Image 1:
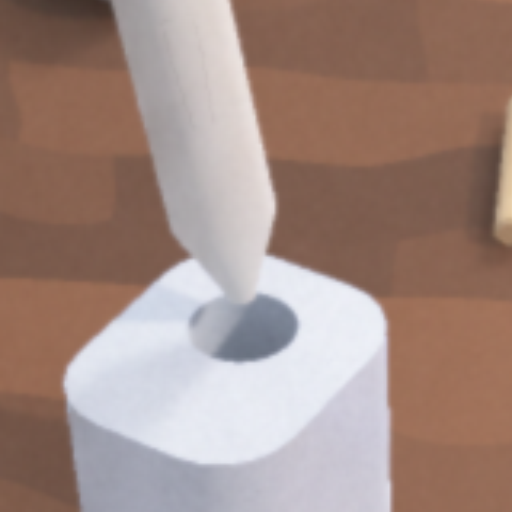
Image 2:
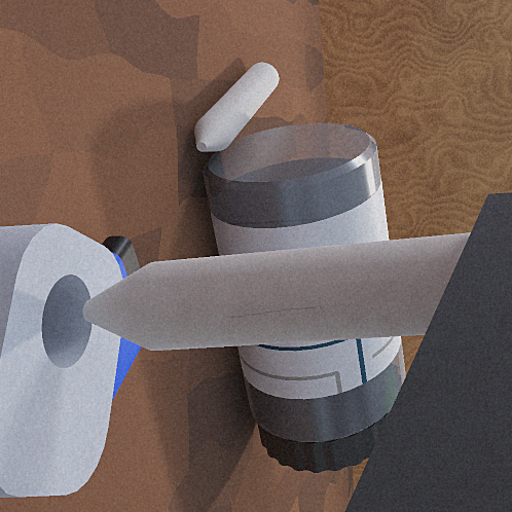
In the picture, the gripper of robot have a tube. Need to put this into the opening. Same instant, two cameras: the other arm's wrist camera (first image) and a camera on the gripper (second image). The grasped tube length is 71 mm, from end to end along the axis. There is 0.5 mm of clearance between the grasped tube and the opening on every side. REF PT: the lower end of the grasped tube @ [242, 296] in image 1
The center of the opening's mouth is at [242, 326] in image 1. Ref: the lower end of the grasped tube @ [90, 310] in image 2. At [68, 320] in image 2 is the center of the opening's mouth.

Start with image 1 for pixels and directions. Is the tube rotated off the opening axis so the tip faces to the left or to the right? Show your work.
Tip at [242, 296]
30 mm back along its center line: [186, 67]
If it were straight, that would be at [226, 75]
The difference has a component of 39.7 px to the left
At about 9.19 px/mm, that's 39.7 / 9.19 = 4.3 mm
Its rear end leans asin(4.3 / 30) = 8° that way, so its tip points to the right
So: right

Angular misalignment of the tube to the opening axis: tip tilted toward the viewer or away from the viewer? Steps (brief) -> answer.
Tip at [242, 296]
30 mm back along its center line: [186, 67]
If it were straight, that would be at [226, 75]
The difference has a component of 14.1 px away from the viewer
At about 5.14 px/mm, that's 14.1 / 5.14 = 2.7 mm
Its rear end leans asin(2.7 / 30) = 5° that way, so its tip points toward the viewer
So: toward

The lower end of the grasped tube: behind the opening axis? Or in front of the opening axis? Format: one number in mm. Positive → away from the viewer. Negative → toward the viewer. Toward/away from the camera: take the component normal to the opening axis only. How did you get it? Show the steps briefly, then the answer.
Image 1: tip at [242, 296], opening at [242, 326]
Image 2: tip at [90, 310], opening at [68, 320]
Let g be the gap along the axis, d the offset away from image 1's camera, and s the offset to the right in image 1
s ≈ 0.2 mm
In image 1 it looks 3.5 mm out along the axis: 0.79 g + 0.62 d = 3.5
In image 2 it looks -1.3 mm across the axis (down is positive): -0.9 d - 0.43 s = -1.3
Solving: g = 3.4 mm, d = 1.3 mm
So: 1.3
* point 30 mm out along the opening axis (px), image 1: [227, 108]
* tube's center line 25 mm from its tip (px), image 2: [245, 298]
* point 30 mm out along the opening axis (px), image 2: [269, 311]
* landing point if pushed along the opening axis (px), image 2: [67, 311]
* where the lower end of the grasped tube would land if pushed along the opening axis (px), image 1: [244, 319]

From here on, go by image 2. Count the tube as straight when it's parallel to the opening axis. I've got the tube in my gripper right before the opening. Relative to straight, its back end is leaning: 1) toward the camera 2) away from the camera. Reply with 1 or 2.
1

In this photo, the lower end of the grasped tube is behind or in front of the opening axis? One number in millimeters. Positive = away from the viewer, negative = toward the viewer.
-0.3
